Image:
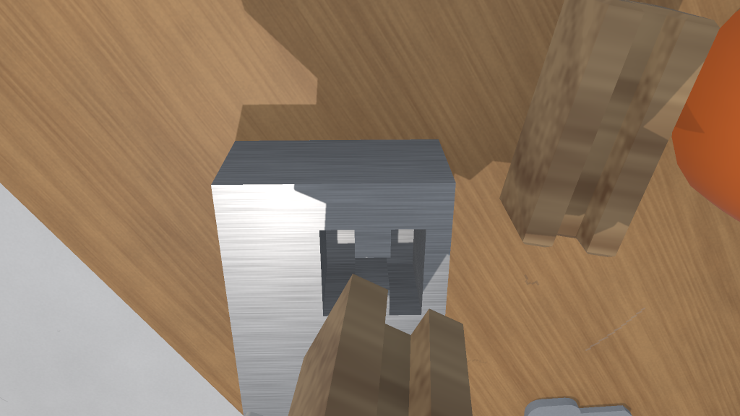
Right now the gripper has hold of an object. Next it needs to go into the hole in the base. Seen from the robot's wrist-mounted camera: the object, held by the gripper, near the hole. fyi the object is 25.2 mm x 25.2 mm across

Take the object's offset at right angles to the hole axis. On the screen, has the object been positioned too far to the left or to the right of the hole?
It has been positioned too far to the right.

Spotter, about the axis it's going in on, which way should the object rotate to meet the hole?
Counterclockwise

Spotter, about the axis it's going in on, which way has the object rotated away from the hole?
Clockwise

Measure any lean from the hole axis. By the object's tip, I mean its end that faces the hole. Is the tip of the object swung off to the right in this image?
Yes.

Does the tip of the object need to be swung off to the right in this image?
No.
